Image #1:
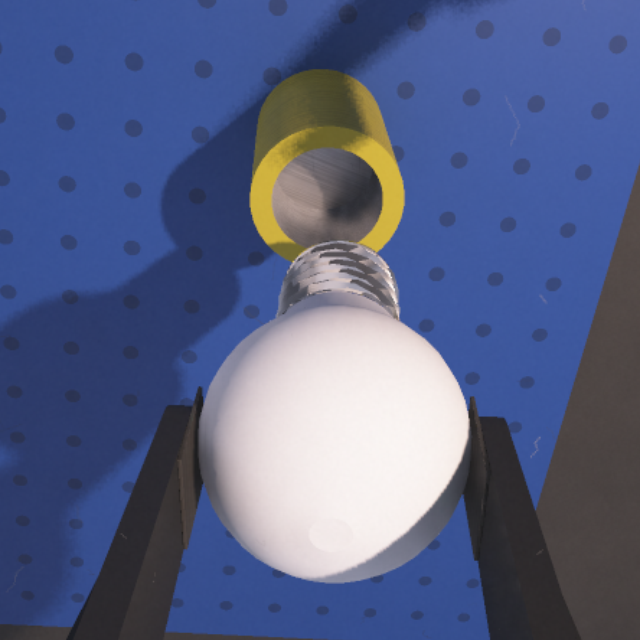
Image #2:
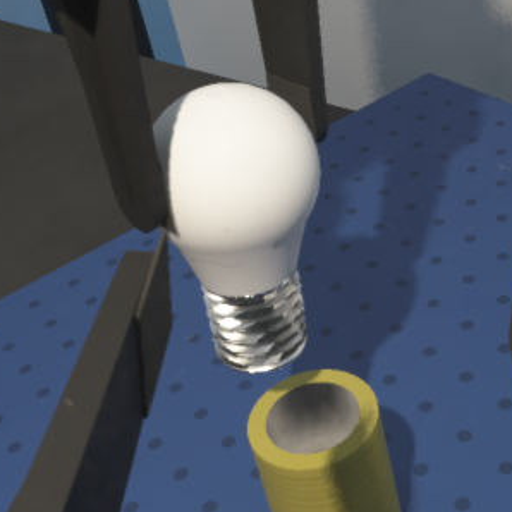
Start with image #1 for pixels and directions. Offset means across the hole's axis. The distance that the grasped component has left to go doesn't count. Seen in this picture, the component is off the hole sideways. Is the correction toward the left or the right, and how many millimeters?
Toward the left, 0.6 mm

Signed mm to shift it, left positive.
0.6 mm

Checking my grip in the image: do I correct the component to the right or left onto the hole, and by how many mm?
Left, 0.6 mm

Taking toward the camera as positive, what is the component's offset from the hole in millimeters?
-12.7 mm

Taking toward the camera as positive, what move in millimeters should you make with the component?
12.7 mm

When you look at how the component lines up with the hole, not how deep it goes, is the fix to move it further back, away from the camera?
No

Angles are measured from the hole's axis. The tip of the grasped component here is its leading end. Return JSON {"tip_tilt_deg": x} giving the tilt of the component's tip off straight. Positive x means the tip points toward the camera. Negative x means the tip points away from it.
{"tip_tilt_deg": -2}

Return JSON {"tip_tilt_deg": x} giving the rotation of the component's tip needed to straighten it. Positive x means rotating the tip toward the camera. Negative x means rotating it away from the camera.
{"tip_tilt_deg": 2}

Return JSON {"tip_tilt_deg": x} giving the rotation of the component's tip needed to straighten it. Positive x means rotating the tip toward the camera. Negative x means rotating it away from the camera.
{"tip_tilt_deg": 2}

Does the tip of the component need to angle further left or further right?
Further left

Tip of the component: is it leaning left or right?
Right.

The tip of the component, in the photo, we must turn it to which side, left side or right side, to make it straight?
left
